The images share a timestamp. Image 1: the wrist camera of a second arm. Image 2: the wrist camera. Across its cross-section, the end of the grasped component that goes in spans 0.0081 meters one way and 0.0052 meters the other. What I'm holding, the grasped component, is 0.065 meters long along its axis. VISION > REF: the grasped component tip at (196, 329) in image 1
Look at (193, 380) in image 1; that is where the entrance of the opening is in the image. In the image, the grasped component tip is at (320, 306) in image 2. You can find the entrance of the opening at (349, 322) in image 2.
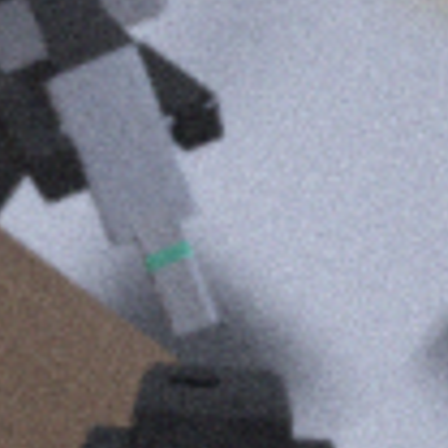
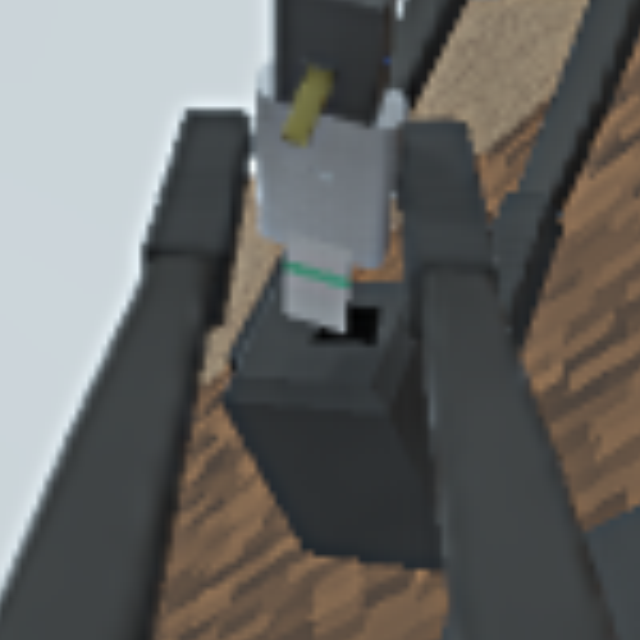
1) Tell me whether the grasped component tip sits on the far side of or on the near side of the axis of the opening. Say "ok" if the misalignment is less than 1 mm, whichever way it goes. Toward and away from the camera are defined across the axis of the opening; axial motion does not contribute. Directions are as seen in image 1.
Far side

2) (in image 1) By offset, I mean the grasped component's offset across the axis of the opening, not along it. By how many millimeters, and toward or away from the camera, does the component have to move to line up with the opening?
4.2 mm toward the camera.

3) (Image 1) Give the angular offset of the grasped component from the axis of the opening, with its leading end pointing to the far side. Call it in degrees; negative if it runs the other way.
-11.5

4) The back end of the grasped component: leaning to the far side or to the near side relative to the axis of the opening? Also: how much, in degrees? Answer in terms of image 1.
Far side, 11.5 degrees

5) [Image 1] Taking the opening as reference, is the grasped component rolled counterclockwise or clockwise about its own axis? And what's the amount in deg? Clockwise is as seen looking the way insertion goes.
Hard to tell from this view: somewhere between 8.0 degrees clockwise and 23.0 degrees counterclockwise. A closer look or another angle would help.

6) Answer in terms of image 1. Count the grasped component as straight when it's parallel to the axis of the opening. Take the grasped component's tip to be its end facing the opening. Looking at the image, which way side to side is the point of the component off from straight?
Right
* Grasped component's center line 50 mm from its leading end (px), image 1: (81, 44)
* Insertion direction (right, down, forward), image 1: [-0.04, 0.96, 0.28]
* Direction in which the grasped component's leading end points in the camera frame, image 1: [0.37, 0.93, 0.06]
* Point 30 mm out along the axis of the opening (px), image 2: (270, 154)
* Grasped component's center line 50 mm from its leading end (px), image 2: (331, 71)
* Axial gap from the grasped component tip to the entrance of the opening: 0.76 cm
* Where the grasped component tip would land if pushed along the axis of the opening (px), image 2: (339, 347)
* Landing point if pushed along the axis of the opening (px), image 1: (193, 373)

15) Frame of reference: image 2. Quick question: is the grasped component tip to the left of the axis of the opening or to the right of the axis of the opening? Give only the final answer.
Left

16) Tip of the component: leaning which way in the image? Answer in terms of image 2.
Left

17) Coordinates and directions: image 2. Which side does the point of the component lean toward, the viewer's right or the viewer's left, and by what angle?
The viewer's left, 13.2°
